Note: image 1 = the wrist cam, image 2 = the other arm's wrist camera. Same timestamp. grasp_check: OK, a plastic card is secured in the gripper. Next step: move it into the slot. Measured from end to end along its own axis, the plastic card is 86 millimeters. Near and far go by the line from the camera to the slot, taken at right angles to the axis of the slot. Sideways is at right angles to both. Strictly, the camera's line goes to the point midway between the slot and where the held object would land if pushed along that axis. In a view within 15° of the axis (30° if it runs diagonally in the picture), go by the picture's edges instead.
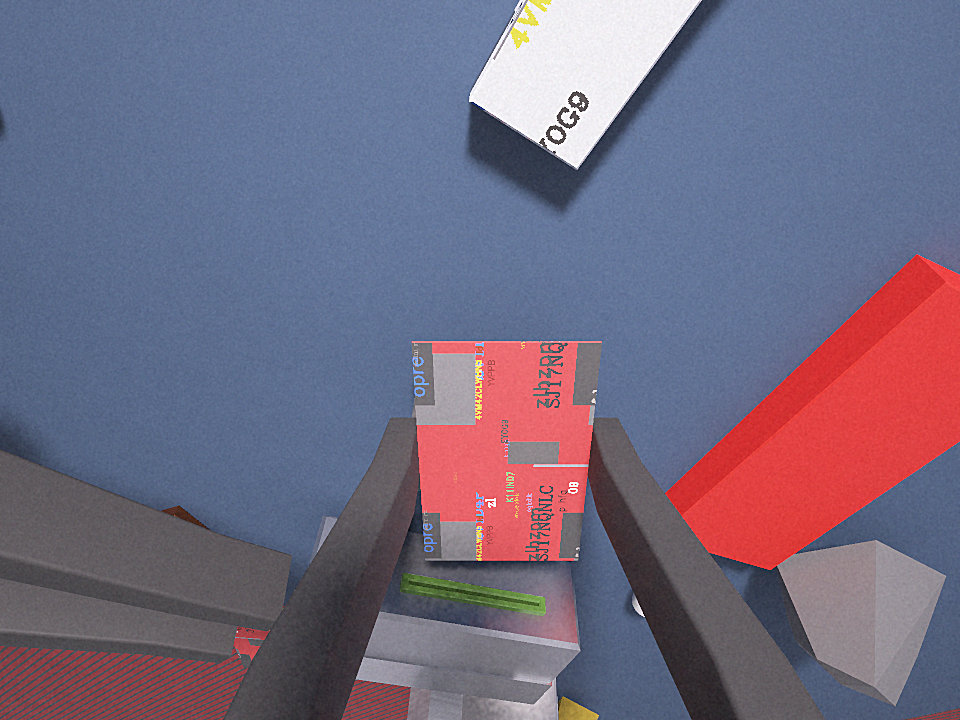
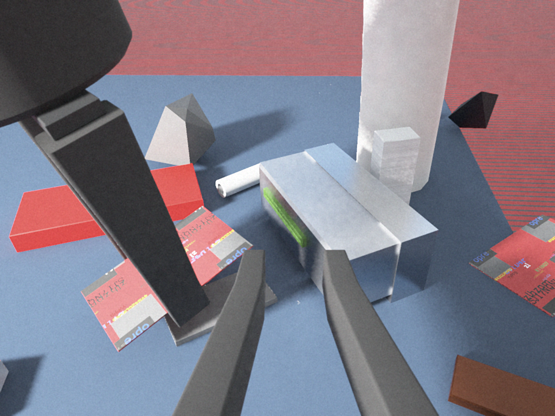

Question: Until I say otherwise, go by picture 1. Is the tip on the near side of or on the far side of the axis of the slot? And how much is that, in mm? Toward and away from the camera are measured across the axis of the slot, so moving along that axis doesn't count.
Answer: 5 mm to the near side

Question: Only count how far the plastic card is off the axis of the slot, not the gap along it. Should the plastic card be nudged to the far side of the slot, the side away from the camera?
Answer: Yes

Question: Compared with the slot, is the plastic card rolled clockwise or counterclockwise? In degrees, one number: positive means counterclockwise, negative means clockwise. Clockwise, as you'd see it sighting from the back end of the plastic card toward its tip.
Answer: 0

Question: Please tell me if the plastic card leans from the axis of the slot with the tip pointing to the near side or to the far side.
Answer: near side

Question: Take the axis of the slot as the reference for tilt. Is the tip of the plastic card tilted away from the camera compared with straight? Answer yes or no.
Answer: no
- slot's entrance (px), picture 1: (475, 592)
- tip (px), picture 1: (501, 559)
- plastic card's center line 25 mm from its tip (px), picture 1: (502, 505)
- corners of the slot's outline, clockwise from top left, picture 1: (411, 580), (536, 601), (537, 604), (411, 583)
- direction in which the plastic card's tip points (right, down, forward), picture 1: [0.00, 0.88, 0.47]
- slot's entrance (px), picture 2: (281, 215)
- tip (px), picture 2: (226, 224)
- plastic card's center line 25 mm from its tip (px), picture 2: (192, 249)
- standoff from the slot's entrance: 36 mm
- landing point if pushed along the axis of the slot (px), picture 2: (280, 208)
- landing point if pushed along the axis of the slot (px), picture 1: (474, 605)
